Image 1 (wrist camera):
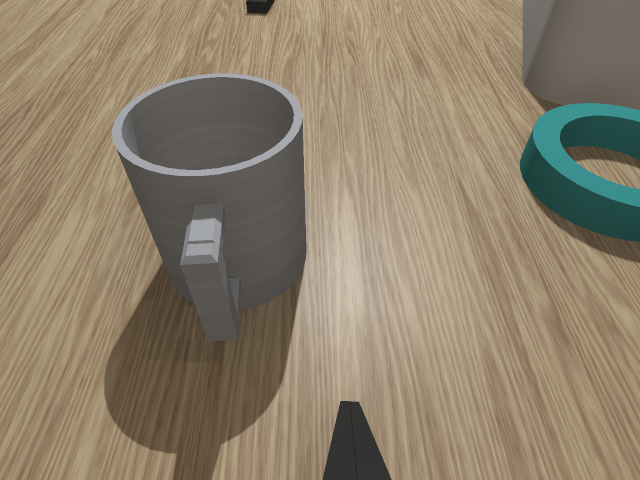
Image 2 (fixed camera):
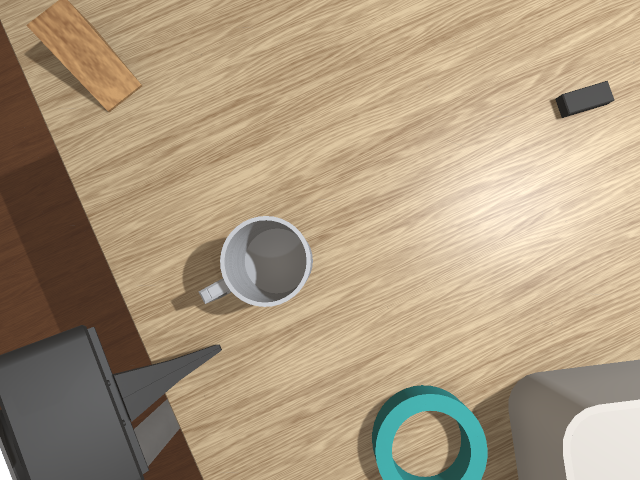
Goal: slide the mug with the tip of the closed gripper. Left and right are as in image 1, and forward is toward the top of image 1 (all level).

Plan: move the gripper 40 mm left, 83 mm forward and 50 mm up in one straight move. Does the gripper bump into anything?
Yes

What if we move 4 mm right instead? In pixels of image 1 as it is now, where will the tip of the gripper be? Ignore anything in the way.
(358, 412)

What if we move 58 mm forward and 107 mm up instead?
(359, 80)
